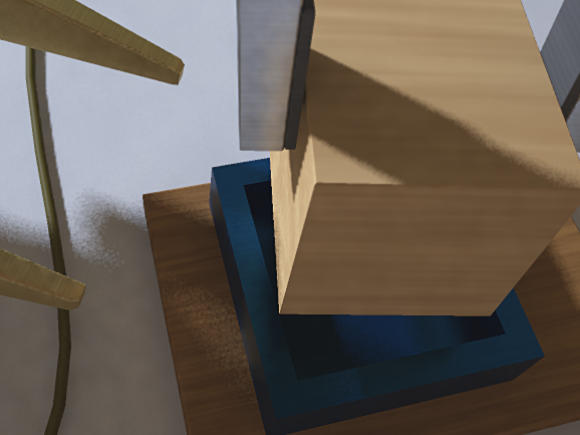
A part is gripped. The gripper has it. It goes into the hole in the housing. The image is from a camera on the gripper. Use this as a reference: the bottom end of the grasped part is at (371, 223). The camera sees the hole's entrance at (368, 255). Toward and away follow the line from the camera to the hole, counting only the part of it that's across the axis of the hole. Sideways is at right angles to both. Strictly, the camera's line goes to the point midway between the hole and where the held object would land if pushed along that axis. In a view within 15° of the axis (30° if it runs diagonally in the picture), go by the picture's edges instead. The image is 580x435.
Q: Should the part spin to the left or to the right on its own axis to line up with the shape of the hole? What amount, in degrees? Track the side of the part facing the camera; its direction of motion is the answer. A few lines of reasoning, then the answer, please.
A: Across its leading end, its midline runs from (273, 221) to (467, 224)
Matched to the hole, that would run from (277, 240) to (461, 207)
So it's rolled about 12° to the left
=> 12° right
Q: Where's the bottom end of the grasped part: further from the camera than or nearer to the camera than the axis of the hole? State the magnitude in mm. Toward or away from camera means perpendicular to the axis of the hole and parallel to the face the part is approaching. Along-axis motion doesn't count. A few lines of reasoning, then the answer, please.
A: Leading end at (371, 223), hole at (368, 255)
Gap along the axis ≈ 10.5 mm
Pushed straight in, it lands at (362, 242)
Its miss has a component of 9.1 px further from the camera
Scale that way ≈ 3.57 px/mm
Offset = 9.1 / 3.57 = 2.5 mm
=> 2.5 mm further
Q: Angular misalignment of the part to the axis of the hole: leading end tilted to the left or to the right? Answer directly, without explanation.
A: right
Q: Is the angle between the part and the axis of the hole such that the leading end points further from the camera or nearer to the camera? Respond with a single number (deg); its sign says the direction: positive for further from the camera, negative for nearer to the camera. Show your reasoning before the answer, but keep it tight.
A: If it were straight, the part would be seen about 31° from end-on
It's seen about 34° from end-on
Its top leans 34 - 31 = 3° further from the camera, so its leading end points nearer to the camera
=> -3
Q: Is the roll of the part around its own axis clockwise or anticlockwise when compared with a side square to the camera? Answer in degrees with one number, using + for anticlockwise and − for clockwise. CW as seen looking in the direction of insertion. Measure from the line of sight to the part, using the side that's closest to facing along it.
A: 26
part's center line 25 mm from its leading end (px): (396, 161)
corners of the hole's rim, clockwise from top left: (243, 185), (426, 153), (505, 333), (297, 380)
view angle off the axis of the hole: 28°
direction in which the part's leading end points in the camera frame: [-0.07, 0.61, 0.79]
